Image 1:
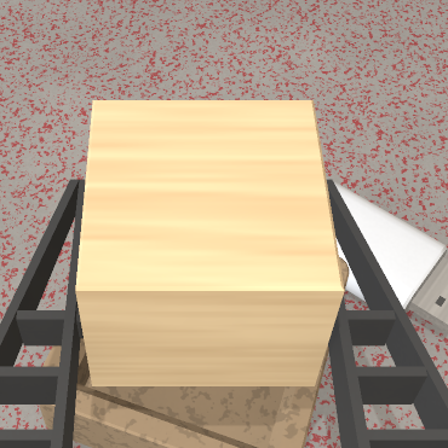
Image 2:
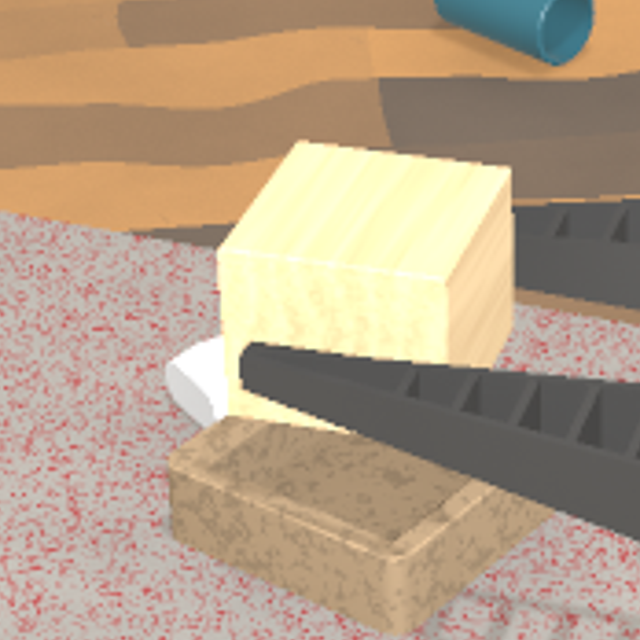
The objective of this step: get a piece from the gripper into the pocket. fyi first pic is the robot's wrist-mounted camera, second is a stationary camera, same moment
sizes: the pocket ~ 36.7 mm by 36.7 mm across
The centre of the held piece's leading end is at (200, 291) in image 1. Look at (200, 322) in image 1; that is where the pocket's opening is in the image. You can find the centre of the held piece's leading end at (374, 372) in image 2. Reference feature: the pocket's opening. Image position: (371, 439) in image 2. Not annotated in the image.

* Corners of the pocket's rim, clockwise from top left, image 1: (145, 221), (318, 273), (267, 446), (70, 376)
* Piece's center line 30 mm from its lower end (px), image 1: (206, 184)
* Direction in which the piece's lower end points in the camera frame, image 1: [0.00, 0.65, 0.76]
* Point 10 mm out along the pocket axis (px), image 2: (369, 386)
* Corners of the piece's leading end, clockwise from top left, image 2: (306, 302), (509, 331), (447, 447), (231, 415)
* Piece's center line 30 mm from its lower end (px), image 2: (368, 207)
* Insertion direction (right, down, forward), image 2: [-0.01, 0.88, 0.47]
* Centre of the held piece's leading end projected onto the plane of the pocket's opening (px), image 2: (376, 440)
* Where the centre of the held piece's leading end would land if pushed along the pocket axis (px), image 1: (198, 327)

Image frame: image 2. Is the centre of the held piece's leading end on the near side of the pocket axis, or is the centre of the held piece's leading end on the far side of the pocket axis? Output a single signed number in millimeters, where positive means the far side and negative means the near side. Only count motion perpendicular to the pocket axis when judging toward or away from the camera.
-0.6

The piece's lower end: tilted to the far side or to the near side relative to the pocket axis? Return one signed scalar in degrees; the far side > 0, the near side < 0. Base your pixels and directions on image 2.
0

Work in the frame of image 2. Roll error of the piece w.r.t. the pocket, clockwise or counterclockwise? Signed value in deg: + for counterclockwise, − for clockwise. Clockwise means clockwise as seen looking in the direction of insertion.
20

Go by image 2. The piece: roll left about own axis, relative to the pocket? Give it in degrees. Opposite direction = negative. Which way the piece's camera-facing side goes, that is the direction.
-20
